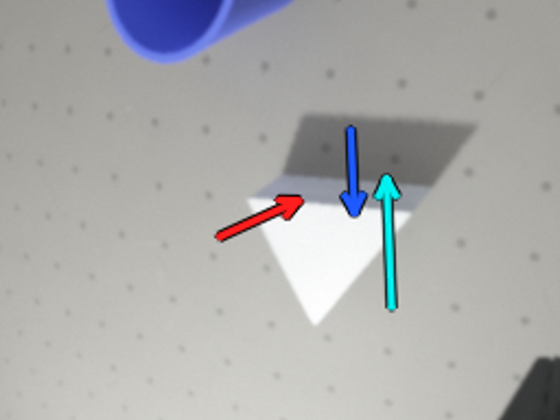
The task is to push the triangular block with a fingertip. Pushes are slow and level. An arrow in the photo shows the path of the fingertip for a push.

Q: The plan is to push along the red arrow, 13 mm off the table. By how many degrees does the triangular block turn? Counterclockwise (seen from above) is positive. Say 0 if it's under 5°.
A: -24
